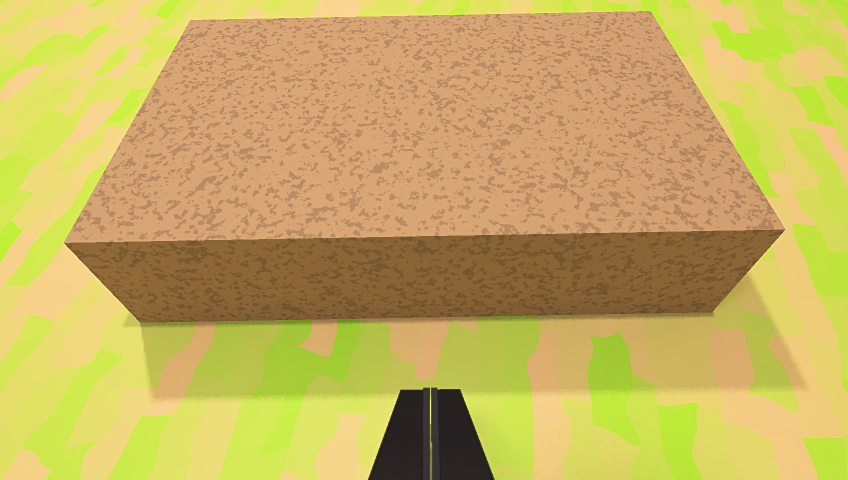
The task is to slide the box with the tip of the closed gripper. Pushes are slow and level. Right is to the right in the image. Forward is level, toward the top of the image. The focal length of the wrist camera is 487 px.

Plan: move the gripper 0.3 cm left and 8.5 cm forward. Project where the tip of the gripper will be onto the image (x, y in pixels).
[420, 165]

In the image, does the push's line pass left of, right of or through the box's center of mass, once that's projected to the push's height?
Through it

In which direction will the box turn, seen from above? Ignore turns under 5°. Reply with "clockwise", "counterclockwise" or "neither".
neither
